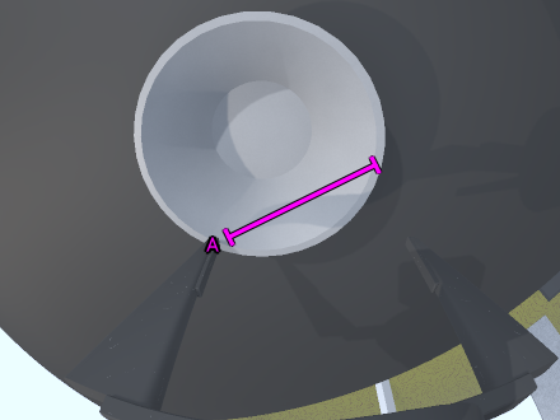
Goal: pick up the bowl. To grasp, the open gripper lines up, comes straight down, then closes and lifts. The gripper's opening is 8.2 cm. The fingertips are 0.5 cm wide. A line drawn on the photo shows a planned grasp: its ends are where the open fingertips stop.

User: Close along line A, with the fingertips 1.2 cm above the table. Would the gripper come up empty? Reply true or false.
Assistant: true
